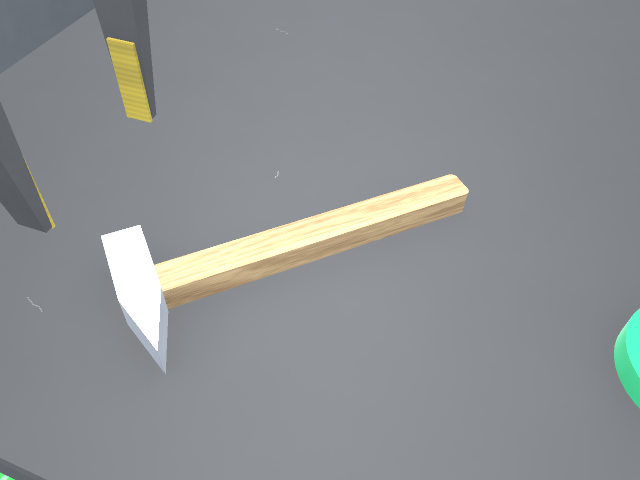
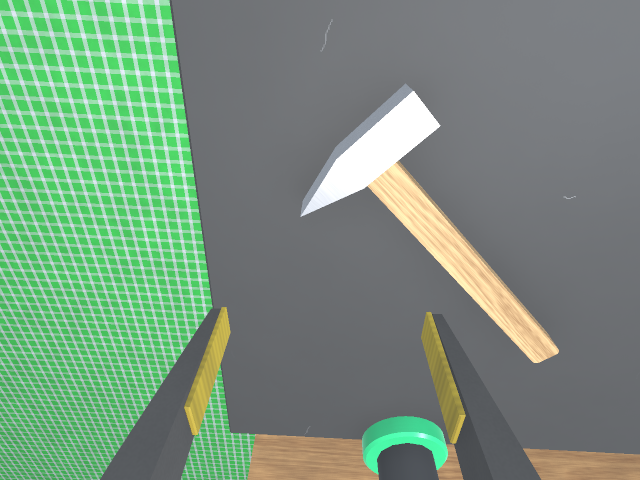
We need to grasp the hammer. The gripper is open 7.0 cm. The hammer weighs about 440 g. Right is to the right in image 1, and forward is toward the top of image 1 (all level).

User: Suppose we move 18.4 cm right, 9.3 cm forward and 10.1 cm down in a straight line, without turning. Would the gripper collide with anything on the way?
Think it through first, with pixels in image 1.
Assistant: Path of the gripper's tip: [94, 166] to [447, 195]
Height above the table: 13.8 cm to 3.6 cm
Nothing is in the way.
Answer: No.
